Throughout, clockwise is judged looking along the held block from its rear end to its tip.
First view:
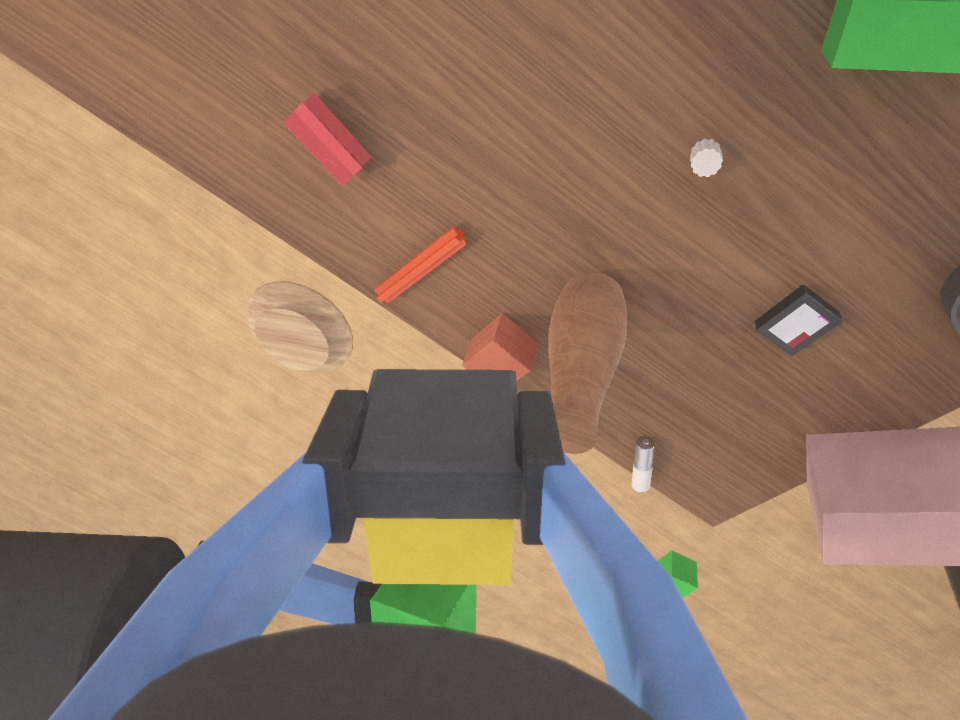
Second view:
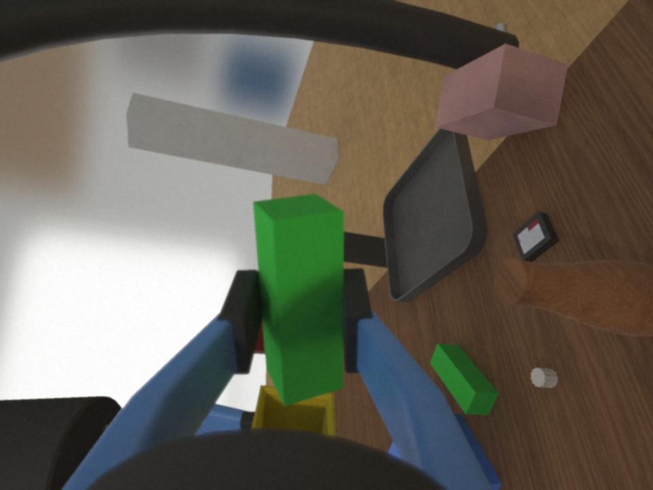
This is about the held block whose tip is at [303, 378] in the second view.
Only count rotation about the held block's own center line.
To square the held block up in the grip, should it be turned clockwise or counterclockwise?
Clockwise
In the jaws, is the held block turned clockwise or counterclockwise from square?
Counterclockwise
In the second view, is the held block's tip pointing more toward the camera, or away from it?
Away
